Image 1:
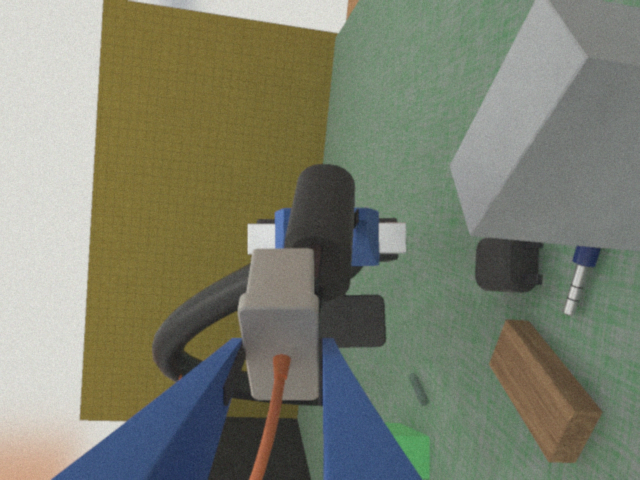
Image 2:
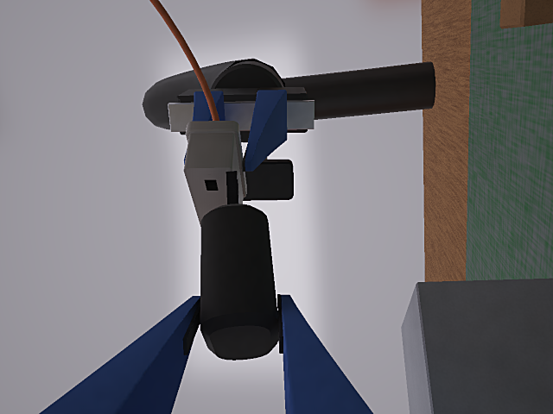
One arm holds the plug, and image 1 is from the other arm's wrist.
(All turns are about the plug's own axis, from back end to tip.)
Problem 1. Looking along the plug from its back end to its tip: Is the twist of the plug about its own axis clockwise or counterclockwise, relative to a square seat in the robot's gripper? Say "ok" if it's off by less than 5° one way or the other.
ok

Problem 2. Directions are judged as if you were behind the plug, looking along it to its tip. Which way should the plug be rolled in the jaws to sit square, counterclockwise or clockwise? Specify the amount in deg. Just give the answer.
0.0°

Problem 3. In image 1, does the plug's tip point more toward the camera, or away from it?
Toward
